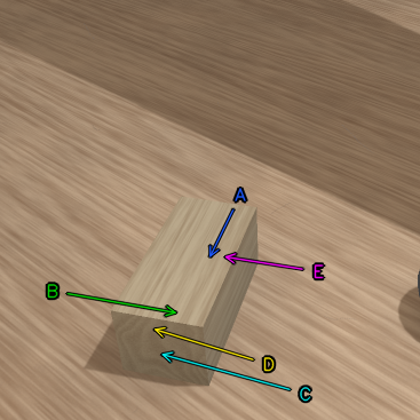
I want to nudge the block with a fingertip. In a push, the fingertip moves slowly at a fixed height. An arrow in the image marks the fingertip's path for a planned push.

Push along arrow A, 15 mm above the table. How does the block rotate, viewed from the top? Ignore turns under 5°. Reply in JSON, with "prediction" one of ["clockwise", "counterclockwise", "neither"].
{"prediction": "neither"}
